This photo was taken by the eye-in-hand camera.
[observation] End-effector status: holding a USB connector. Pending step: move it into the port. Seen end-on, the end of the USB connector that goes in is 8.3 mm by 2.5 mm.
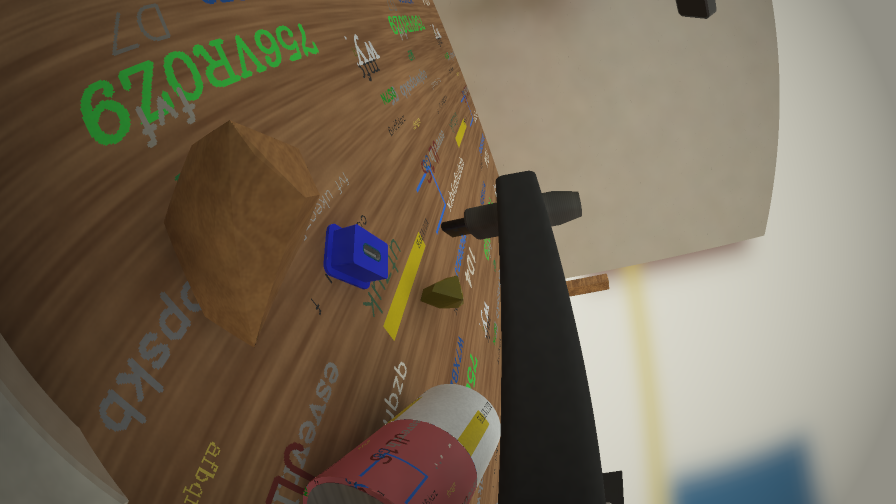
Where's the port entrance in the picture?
(372, 252)
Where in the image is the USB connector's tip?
(446, 230)
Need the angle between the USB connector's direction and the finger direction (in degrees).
87
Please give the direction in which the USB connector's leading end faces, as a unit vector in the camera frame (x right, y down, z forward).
[-0.92, 0.17, 0.35]
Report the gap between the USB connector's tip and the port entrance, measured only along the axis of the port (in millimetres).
24.0
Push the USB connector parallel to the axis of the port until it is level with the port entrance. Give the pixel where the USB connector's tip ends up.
(371, 247)
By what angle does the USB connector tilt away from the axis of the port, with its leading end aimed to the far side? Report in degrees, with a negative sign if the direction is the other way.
1
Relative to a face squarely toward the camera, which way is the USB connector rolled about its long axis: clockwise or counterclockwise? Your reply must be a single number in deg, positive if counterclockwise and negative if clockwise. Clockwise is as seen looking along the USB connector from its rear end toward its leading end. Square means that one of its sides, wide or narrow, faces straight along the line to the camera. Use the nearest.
-20
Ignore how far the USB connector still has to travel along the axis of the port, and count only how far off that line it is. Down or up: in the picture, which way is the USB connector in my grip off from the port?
up
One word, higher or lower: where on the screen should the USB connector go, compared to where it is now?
lower
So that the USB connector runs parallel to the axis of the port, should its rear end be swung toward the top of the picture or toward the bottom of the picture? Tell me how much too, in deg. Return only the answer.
1° up
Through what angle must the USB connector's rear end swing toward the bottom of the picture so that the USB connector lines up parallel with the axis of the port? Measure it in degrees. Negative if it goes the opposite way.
-1
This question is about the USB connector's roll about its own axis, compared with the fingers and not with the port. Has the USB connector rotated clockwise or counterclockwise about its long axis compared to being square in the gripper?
counterclockwise
